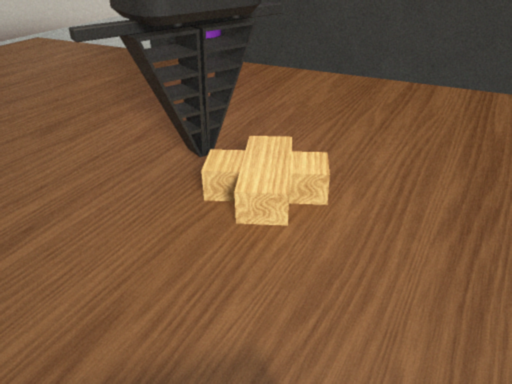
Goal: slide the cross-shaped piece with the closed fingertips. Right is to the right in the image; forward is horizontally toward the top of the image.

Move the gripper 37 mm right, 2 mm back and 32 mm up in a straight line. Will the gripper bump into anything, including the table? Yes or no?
No
